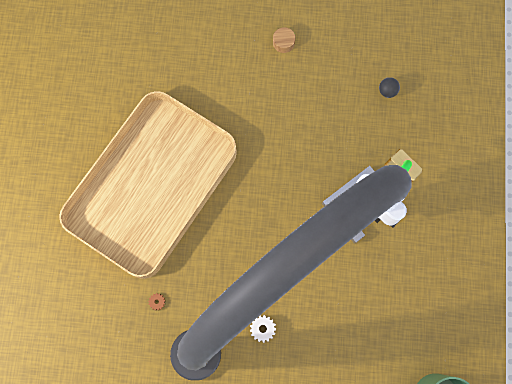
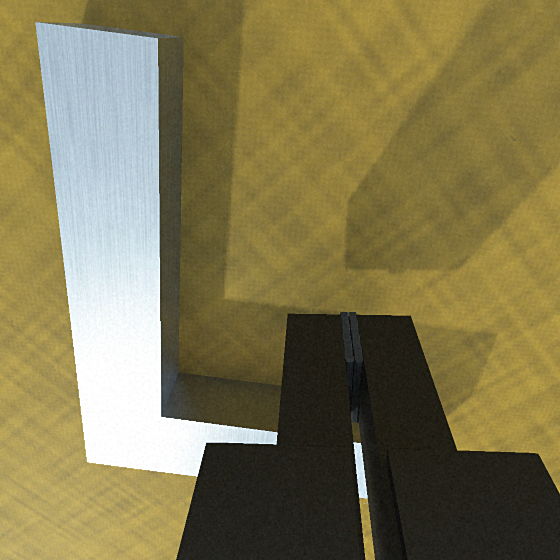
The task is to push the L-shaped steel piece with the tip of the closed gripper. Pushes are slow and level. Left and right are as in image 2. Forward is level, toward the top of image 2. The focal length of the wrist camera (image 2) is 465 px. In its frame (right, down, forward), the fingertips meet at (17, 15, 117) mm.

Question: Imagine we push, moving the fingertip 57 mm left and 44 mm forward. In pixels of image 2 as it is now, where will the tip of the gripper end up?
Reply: (92, 162)

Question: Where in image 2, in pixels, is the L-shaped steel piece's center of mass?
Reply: (200, 350)

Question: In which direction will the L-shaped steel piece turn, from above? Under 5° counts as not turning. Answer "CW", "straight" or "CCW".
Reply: CCW
